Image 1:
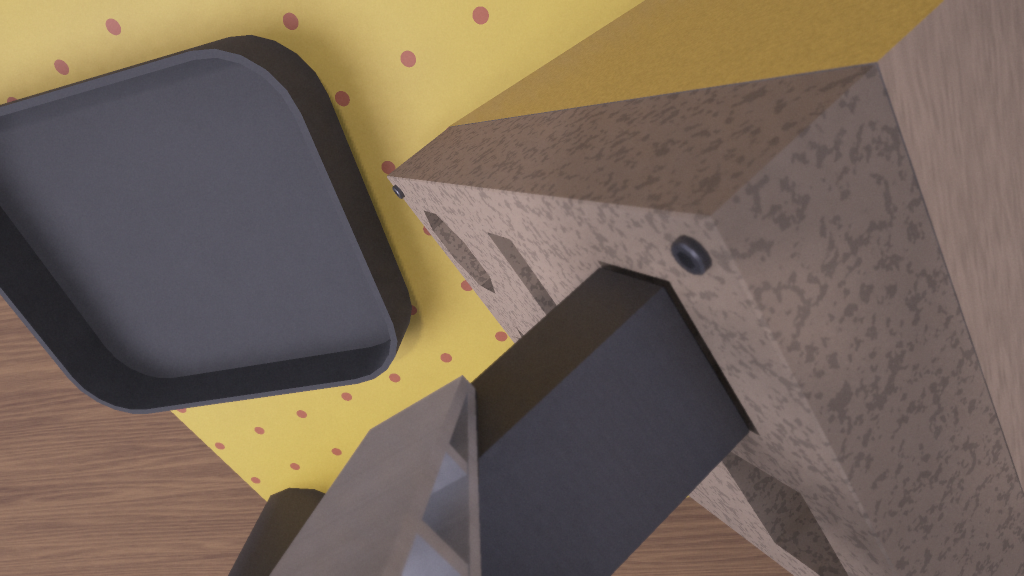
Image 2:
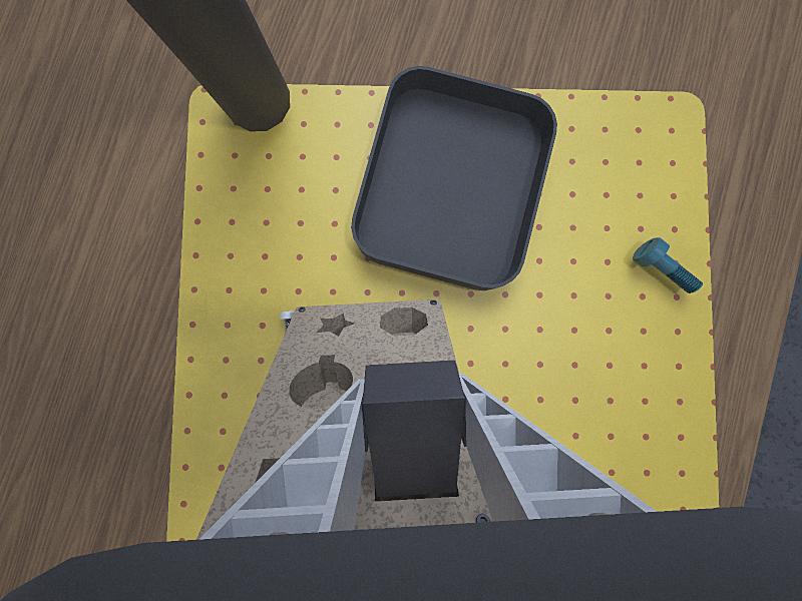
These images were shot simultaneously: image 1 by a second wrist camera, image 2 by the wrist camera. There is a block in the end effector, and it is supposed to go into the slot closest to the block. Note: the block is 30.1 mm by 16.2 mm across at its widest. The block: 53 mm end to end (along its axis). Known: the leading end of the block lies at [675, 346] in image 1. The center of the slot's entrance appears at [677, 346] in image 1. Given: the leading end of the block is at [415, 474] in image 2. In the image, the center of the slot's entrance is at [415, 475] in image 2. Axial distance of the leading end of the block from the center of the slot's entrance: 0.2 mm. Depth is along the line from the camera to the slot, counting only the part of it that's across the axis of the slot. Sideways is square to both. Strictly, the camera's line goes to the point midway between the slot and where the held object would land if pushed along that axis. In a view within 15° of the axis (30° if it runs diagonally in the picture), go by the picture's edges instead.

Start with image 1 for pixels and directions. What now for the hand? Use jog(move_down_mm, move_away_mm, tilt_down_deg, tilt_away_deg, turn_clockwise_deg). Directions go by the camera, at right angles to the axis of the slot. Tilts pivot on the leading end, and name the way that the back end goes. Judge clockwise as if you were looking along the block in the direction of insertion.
jog(0.2, -0.3, 0, 0, 0)
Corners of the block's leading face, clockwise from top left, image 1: [601, 265], [665, 285], [751, 429], [682, 393]
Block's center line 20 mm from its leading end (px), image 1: [583, 435]
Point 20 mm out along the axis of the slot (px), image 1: [585, 435]
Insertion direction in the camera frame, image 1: [0.74, -0.65, 0.19]
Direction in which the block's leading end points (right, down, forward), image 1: [0.74, -0.65, 0.19]
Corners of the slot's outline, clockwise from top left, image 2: [375, 456], [451, 452], [459, 496], [374, 501]
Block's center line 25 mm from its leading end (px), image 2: [413, 435]
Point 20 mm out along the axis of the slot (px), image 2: [414, 444]
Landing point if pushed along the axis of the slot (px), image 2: [415, 474]
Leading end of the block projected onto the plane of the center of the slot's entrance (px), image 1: [676, 346]
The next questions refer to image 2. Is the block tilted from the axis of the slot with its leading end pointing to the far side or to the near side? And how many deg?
0 deg
